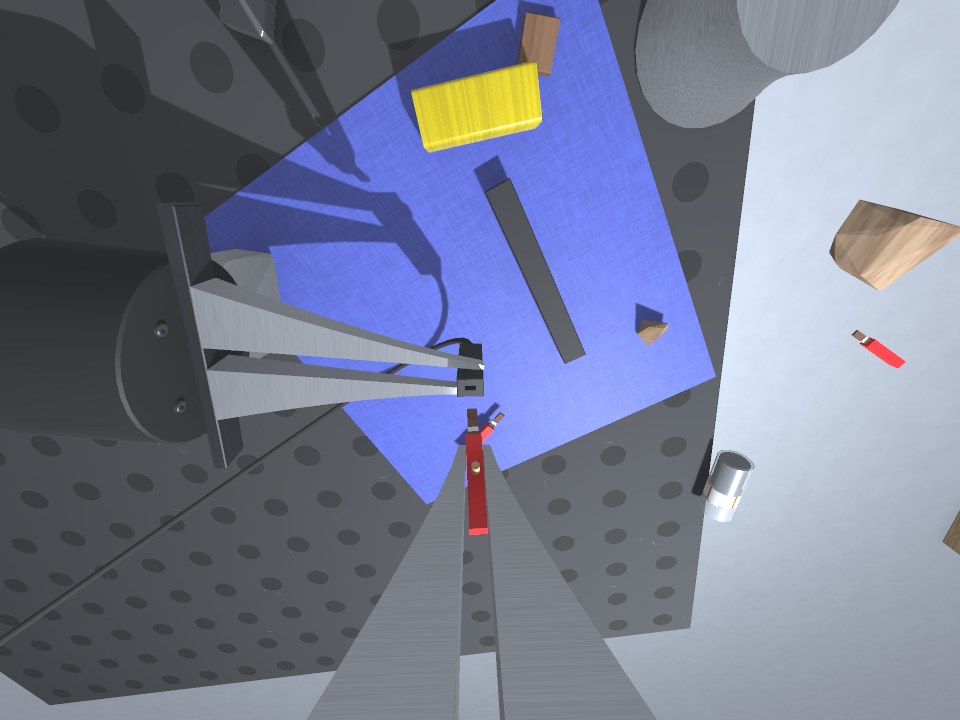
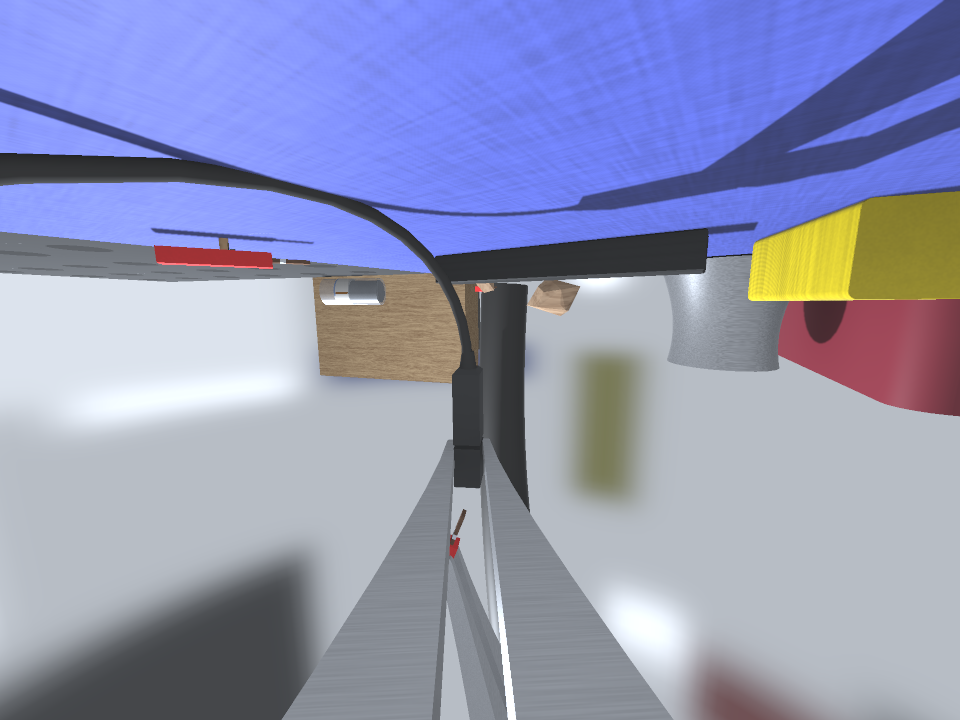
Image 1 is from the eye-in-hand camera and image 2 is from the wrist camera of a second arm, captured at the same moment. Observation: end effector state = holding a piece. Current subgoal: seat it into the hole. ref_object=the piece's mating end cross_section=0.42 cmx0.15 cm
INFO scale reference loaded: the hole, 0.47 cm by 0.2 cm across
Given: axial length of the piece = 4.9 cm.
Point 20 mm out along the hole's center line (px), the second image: [469, 528]
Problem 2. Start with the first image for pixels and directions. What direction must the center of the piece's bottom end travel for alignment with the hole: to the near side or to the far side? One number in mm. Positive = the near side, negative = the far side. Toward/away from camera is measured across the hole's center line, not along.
2.3
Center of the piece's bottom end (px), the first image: [471, 409]
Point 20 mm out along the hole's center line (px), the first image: [470, 412]
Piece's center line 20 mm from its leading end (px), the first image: [474, 452]
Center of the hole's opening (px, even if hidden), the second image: [469, 480]
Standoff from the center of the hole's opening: 14.1 mm
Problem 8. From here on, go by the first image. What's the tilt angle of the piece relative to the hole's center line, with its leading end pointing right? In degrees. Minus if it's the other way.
-3
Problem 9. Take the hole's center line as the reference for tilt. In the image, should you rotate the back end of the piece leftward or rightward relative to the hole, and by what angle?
Leftward, 3°
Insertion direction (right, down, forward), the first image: [-0.02, -0.43, 0.90]
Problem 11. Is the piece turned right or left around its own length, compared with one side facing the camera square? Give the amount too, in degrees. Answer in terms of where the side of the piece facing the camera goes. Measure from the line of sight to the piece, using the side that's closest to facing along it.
Can't tell exactly from this view: probably between 10° left and 19° right. A closer look or another angle would help.
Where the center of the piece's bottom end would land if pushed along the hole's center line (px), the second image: [463, 478]
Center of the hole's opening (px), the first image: [470, 388]
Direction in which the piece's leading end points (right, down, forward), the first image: [-0.06, -0.72, 0.69]
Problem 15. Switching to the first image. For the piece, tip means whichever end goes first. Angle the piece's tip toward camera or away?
away
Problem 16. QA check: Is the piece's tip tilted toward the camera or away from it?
The tip is tilted 21° toward the camera.
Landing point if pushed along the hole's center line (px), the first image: [472, 392]
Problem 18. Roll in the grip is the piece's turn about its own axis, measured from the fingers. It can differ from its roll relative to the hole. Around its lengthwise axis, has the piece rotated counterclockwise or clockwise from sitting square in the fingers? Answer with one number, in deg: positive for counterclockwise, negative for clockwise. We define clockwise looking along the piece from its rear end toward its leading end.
0
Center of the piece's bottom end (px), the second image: [464, 512]
